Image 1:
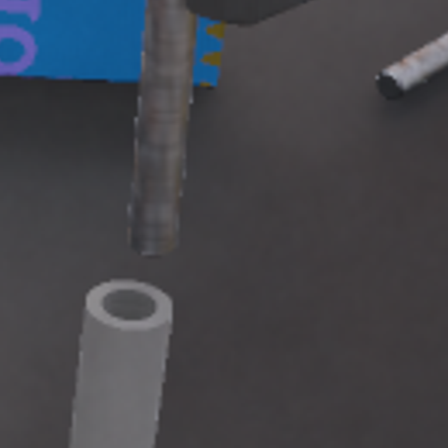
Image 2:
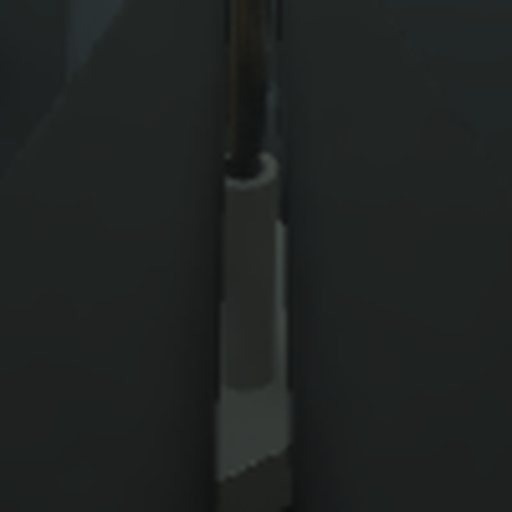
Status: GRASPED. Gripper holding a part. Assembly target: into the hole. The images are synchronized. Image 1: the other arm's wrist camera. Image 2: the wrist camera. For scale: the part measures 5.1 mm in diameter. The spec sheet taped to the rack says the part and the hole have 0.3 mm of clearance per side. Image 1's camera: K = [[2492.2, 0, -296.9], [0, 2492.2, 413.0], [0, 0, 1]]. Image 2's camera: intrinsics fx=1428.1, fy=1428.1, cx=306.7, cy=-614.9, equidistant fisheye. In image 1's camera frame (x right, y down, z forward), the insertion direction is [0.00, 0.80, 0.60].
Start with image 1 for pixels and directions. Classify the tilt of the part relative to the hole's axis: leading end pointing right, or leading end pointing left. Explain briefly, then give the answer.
Leading end at x=151, y=246
20 mm back along its center line: x=166, y=73
If it were straight, that would be at x=174, y=76
The difference has a component of 7.6 px left
At about 10.29 px/mm, that's 7.6 / 10.29 = 0.7 mm
Its top leans asin(0.7 / 20) = 2° that way, so its leading end points right
=> right
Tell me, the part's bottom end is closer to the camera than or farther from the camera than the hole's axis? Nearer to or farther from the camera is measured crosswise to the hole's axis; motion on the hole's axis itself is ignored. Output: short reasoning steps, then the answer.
Image 1: leading end at x=151, y=246, hole at x=129, y=304
Image 2: leading end at x=243, y=150, hole at x=242, y=167
Let g be the gap along the axis, d the offset away from image 1's camera, and s the offset to the right in image 1
s ≈ 1.5 mm
In image 1 it looks 6.3 mm out along the axis: 0.83 g + 0.56 d = 6.3
In image 2 it looks 2.2 mm out along the axis: 0.79 g - 0.55 d - 0.29 s = 2.2
Solving: g = 5.5 mm, d = 3.1 mm
=> farther
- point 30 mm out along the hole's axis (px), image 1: x=161, y=49
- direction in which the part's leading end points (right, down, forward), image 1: [0.03, 0.81, 0.58]
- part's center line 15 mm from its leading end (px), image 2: x=248, y=54
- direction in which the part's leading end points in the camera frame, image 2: [-0.06, 0.99, 0.12]
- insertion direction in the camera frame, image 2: [-0.02, 0.99, 0.12]
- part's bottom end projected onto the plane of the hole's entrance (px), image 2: x=243, y=183
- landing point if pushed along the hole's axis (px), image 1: x=146, y=290
